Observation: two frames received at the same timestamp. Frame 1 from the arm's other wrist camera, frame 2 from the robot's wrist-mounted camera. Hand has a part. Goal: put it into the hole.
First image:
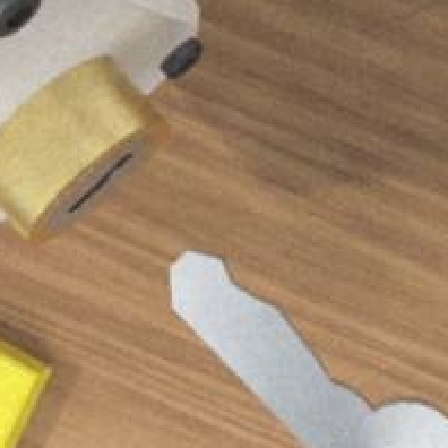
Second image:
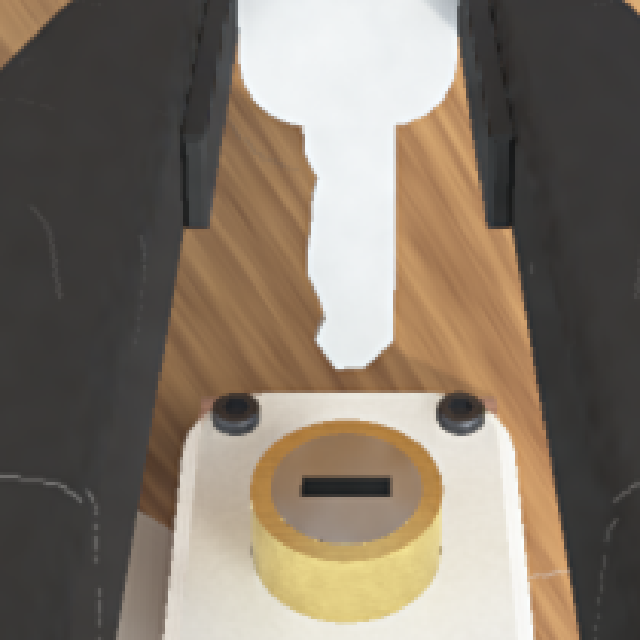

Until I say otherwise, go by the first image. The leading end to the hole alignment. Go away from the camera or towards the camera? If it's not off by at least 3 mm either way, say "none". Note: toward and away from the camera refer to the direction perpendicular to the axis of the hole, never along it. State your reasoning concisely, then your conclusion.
The first image: leading end at (181, 256), hole at (99, 183)
The second image: leading end at (349, 361), hole at (346, 487)
Let g be the gap along the axis, d the offset away from the first image's camera, and s the offset to the right in the first image
s ≈ 1.4 mm
In the first image it looks 10.9 mm out along the axis: 0.98 g + 0.21 d = 10.9
In the second image it looks 11.6 mm out along the axis: 0.7 g + 0.69 d + 0.18 s = 11.6
Solving: g = 9.7 mm, d = 6.6 mm
Answer: Towards

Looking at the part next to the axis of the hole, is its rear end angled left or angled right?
Right

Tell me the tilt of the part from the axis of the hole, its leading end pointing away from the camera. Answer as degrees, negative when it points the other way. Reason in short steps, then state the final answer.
If it were straight, the part would be seen about 82° from end-on
It's seen about 91° from end-on
Its rear end leans 91 - 82 = 9° away from the camera, so its leading end points towards the camera
Answer: -9

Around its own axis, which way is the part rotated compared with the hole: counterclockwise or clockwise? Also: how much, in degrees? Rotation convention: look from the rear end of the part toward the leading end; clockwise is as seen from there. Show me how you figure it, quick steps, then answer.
Across its leading end, its midline runs from (172, 264) to (189, 249)
Matched to the hole, that would run from (172, 264) to (189, 249)
So it's rolled about 0°
Answer: 0°

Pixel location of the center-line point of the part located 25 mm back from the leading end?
(342, 428)

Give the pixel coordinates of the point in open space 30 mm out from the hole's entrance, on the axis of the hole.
(298, 411)

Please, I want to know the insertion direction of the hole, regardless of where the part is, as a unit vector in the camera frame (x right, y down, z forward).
[-0.65, -0.75, -0.10]

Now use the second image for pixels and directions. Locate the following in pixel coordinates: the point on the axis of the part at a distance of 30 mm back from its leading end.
(348, 73)

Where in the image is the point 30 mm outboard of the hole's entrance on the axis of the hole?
(345, 237)

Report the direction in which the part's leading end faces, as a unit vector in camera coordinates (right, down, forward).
[0.00, 0.93, 0.37]

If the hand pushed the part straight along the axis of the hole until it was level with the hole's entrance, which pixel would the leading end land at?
(349, 436)

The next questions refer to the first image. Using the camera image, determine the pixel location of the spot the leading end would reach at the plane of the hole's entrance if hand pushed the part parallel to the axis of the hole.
(118, 185)

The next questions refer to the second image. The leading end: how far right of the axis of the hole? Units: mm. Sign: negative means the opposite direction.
0.3

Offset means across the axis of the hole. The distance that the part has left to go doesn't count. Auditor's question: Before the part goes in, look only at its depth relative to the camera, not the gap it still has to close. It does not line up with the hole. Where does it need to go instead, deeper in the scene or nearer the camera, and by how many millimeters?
Nearer the camera, 6.7 mm

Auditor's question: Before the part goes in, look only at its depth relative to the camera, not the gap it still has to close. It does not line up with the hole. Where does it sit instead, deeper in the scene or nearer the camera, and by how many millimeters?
Deeper in the scene, 6.7 mm
